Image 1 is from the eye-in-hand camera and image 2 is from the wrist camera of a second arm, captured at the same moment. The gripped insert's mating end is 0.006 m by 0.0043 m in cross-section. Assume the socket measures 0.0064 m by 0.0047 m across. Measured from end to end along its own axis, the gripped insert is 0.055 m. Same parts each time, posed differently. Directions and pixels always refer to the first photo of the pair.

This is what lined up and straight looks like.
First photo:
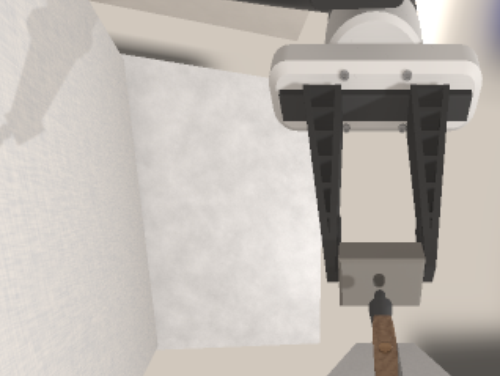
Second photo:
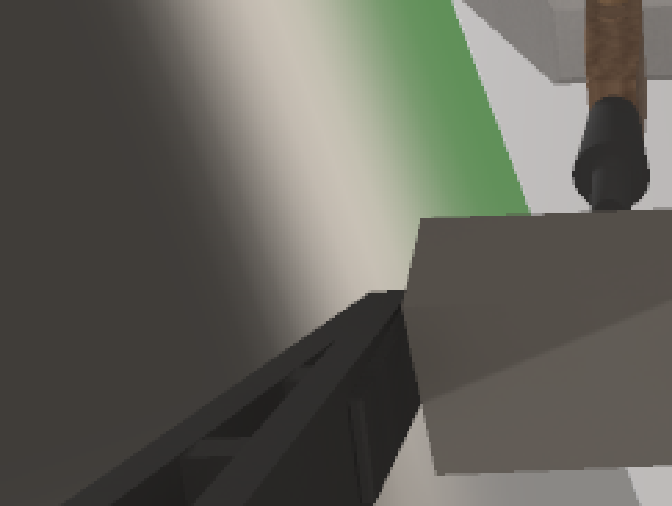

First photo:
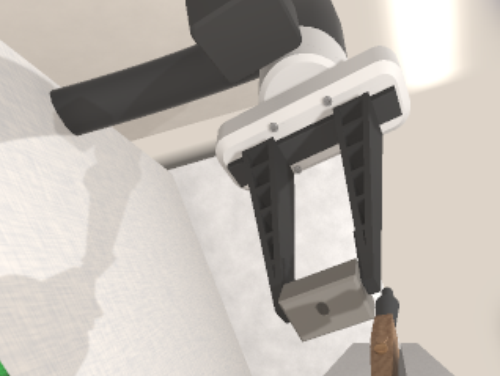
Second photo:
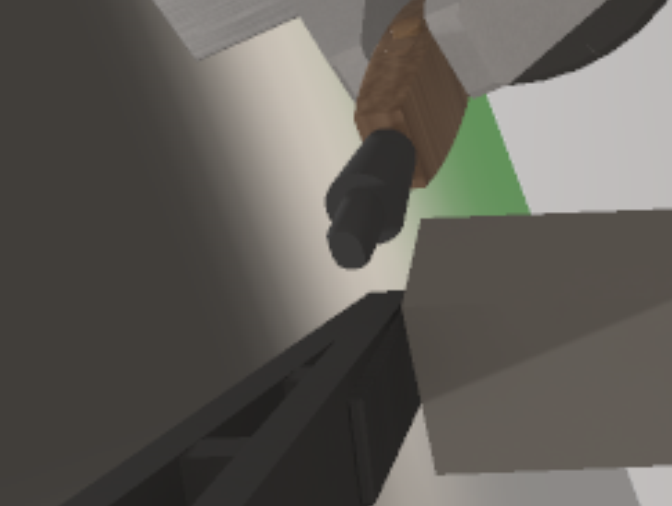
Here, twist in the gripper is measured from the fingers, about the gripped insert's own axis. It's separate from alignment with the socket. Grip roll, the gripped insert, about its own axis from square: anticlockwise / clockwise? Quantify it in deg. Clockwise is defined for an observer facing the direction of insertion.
13° anticlockwise

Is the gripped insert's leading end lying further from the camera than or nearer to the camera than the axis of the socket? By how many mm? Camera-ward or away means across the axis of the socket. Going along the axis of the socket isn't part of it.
12.5 mm nearer

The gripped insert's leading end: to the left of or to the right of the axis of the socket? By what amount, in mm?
25.7 mm right

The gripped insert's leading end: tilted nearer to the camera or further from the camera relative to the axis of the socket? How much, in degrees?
4° nearer
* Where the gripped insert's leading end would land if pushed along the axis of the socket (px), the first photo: (387, 285)

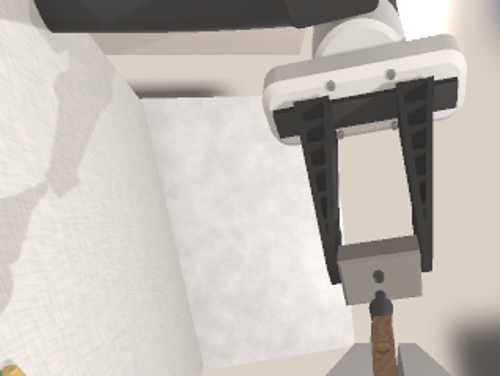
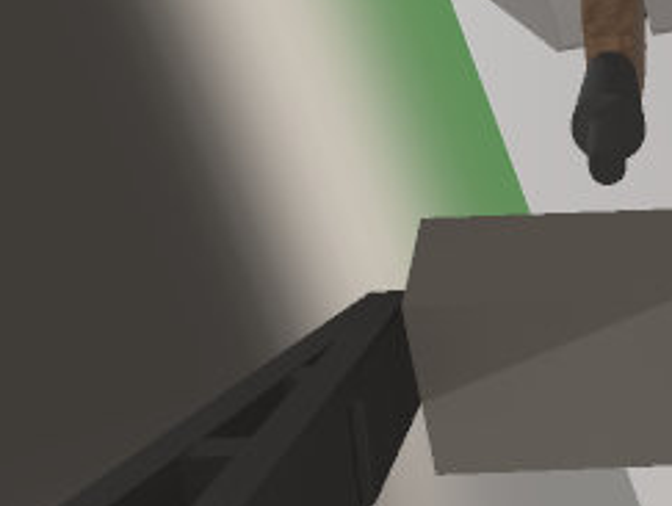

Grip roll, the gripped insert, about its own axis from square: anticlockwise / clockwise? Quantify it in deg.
7° anticlockwise

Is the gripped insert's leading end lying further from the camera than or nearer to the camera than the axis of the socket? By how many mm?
2.1 mm nearer

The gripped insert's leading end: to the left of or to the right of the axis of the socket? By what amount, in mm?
0.3 mm right

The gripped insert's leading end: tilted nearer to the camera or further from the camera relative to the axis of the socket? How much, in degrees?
0°
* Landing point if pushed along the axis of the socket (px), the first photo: (378, 272)

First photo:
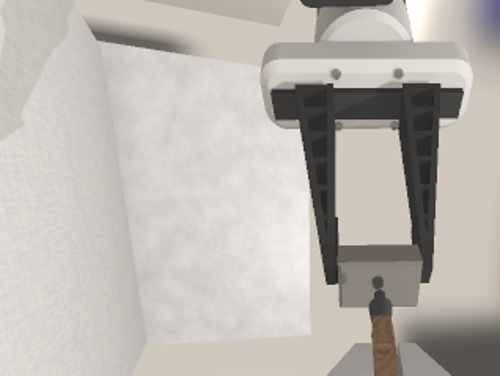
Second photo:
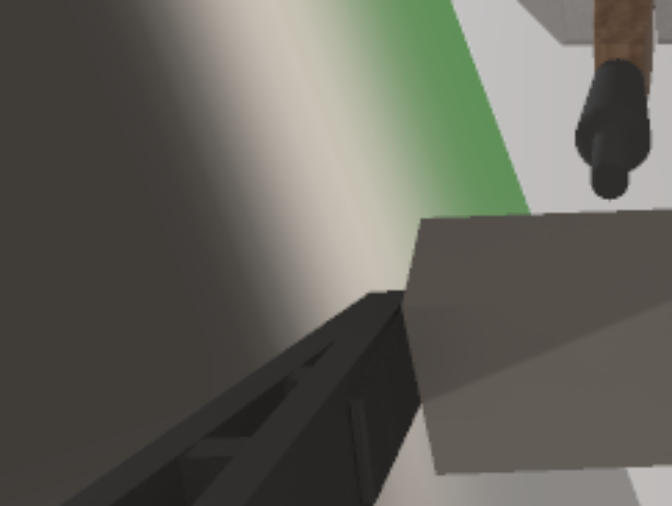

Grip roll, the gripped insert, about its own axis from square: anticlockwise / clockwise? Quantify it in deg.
4° anticlockwise

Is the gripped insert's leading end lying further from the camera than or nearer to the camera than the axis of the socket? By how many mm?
3.0 mm nearer

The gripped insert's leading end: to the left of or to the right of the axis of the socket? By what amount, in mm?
0.3 mm right

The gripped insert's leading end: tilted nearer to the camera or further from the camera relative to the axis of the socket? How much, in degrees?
2° further
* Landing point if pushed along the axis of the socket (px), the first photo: (377, 276)

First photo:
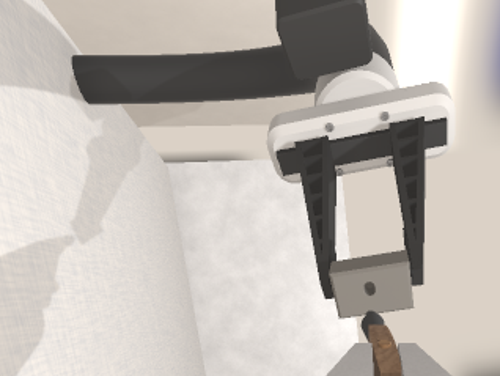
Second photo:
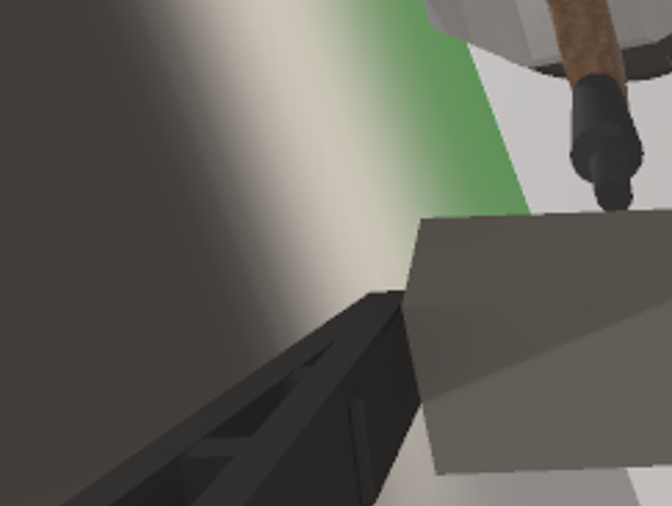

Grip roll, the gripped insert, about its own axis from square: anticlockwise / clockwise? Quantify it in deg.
0°

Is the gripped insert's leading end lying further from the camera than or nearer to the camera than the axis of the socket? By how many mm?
3.2 mm further

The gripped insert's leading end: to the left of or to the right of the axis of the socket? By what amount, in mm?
0.4 mm right

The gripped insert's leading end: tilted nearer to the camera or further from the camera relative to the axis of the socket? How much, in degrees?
6° further
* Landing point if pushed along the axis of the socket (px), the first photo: (370, 295)
